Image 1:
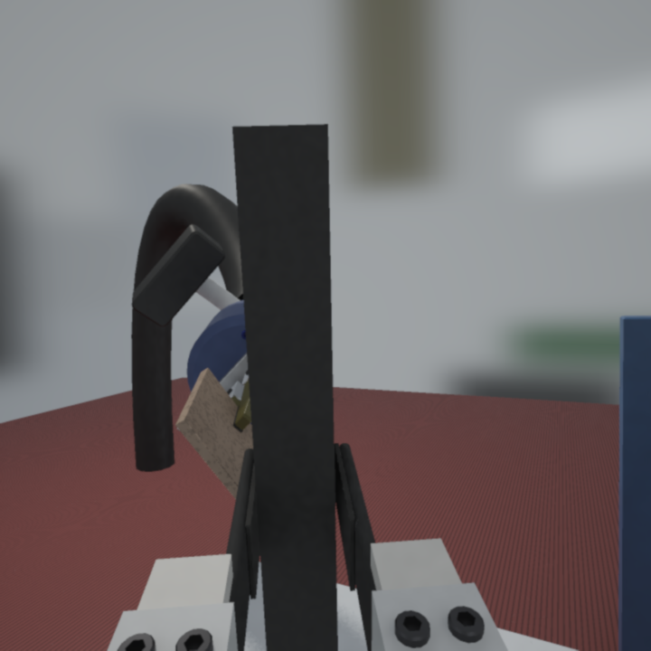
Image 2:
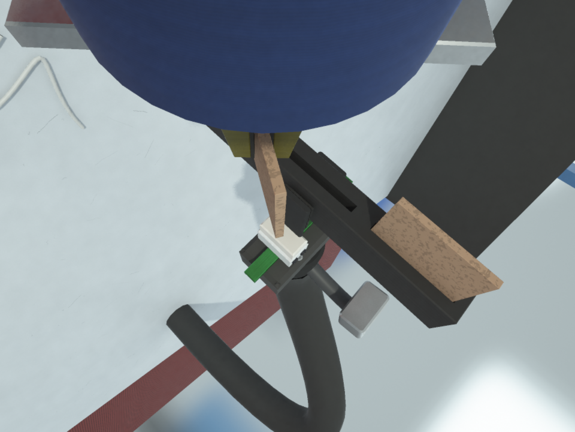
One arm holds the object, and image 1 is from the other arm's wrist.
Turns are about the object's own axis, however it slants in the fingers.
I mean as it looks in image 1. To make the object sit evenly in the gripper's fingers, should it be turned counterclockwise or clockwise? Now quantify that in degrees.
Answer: Counterclockwise, 14°
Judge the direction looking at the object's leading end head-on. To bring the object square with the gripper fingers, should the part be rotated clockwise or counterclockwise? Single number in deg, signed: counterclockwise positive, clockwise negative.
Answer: 14
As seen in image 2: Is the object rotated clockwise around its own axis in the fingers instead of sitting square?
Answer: No
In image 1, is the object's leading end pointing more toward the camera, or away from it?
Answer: Toward
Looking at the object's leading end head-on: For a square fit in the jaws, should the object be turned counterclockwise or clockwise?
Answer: Counterclockwise
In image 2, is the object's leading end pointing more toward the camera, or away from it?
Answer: Away
